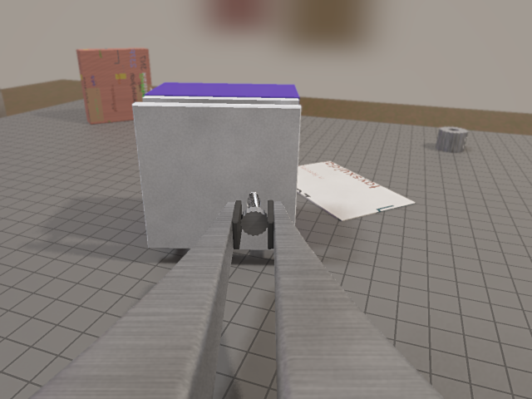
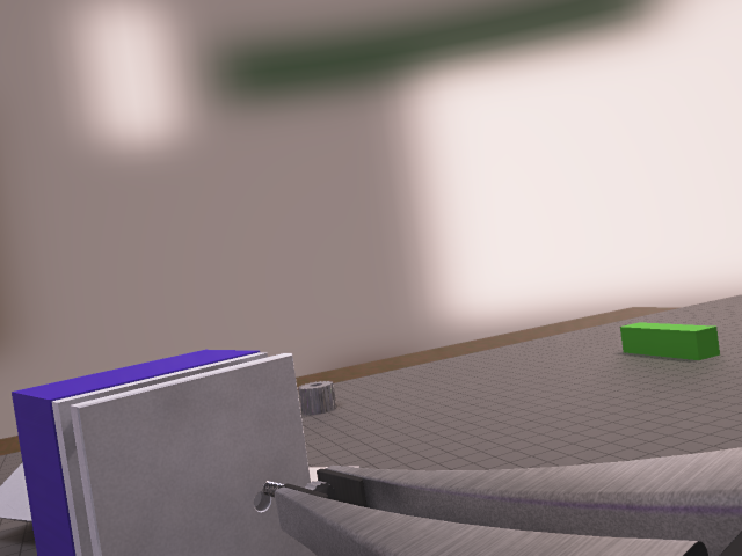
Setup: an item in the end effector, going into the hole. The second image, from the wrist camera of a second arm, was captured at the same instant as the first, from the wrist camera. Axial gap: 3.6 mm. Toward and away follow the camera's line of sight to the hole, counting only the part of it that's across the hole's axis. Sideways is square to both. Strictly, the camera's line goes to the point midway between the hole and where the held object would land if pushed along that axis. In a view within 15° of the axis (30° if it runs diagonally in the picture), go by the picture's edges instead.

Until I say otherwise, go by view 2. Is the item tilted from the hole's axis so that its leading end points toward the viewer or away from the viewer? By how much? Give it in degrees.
Hard to tell from this view: probably between 27° toward and 5° away. I'd look again from closer, or from another side.
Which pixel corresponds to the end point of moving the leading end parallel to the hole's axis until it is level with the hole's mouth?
(260, 485)
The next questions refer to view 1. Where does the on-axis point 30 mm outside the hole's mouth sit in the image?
(250, 238)
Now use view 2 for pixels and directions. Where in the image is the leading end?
(267, 488)
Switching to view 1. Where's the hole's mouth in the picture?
(253, 202)
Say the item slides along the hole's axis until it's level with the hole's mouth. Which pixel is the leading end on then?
(253, 192)
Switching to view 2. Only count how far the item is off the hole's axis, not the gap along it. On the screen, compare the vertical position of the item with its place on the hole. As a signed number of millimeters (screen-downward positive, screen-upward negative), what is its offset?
-3.7 mm
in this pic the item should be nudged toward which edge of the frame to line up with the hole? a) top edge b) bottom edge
b
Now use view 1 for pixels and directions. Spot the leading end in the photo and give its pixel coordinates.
(253, 196)
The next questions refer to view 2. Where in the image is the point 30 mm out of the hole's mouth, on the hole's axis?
(328, 522)
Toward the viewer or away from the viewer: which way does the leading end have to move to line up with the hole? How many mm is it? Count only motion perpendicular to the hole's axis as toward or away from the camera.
Away, 2.3 mm
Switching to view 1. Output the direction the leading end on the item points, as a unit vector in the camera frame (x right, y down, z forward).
[-0.03, -0.41, 0.91]
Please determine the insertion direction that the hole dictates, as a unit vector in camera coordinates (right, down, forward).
[0.02, -0.40, 0.91]
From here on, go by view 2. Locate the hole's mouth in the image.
(262, 501)
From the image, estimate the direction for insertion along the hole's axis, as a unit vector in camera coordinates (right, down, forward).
[-0.66, 0.07, 0.74]
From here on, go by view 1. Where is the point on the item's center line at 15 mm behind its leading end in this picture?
(254, 212)
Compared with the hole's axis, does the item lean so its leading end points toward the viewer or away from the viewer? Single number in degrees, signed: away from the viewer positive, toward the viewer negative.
0
